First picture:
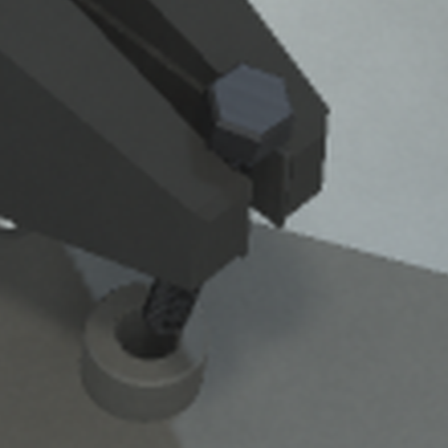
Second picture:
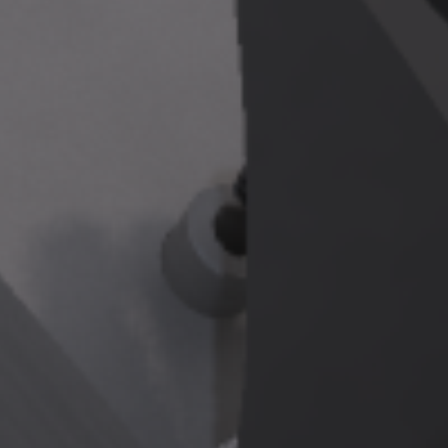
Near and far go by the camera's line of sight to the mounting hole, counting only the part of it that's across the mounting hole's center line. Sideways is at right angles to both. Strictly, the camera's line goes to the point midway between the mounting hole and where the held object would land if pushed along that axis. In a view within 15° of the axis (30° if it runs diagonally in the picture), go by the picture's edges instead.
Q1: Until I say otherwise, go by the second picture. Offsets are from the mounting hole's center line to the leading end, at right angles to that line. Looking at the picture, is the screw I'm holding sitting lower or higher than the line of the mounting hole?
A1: higher
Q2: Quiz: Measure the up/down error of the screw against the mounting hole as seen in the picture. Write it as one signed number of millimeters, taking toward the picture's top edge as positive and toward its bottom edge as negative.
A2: +1.2 mm
